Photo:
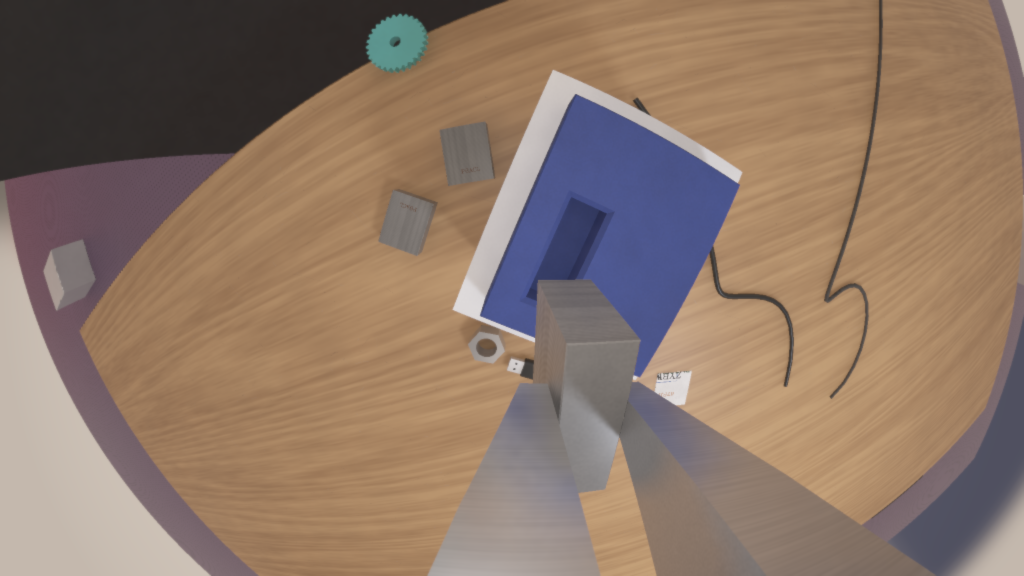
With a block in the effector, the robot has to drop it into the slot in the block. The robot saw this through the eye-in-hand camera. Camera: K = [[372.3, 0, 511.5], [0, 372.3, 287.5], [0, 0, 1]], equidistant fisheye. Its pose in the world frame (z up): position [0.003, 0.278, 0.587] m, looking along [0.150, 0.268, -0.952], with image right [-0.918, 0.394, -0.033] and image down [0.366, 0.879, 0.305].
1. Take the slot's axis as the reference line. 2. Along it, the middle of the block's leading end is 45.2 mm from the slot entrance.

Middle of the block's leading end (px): (559, 350)
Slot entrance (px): (566, 256)
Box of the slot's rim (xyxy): [526, 197, 608, 312]
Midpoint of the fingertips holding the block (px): (578, 392)
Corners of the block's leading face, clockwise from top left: (537, 279), (590, 279), (575, 407), (530, 410)
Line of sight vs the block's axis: 33 degrees
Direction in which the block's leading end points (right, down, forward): [-0.09, -0.35, 0.93]
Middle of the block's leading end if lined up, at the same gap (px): (585, 296)
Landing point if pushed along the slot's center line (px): (549, 296)
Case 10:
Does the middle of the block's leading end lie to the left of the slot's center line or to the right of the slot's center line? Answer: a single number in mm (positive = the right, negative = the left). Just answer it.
-11
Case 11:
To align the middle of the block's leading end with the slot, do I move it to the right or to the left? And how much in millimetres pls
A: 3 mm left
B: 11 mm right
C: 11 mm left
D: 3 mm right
B
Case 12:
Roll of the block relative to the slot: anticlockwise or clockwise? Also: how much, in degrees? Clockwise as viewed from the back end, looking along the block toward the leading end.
22 degrees anticlockwise
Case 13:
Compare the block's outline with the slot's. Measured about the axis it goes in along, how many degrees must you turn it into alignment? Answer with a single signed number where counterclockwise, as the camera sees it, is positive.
-22 degrees
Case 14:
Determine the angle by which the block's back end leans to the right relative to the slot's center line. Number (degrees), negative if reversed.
6
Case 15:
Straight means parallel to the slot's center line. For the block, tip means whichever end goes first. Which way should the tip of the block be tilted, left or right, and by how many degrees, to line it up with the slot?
Right, 6 degrees
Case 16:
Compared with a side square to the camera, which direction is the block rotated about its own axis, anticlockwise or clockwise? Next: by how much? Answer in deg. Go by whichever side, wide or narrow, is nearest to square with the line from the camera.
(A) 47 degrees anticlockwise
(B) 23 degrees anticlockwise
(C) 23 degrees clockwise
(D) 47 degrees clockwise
C
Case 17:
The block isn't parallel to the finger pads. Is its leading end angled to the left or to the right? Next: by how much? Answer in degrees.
5 degrees left
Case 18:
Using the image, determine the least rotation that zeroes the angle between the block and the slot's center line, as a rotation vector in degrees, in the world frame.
[5, 5, 0]
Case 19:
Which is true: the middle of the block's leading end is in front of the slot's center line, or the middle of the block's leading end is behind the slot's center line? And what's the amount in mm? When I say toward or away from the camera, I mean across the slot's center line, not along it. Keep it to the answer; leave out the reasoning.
13 mm behind
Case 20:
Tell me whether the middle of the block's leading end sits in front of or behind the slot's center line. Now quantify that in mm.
13 mm behind
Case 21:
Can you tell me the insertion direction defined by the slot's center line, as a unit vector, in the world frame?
[0.00, 0.00, -1.00]
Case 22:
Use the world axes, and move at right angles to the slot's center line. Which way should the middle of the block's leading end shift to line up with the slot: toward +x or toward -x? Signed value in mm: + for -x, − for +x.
12
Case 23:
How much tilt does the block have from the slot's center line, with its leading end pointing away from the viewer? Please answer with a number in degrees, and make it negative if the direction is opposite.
-5
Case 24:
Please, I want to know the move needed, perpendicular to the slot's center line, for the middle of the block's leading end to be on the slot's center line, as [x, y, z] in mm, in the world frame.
[-11.7, -11.9, 0.0]
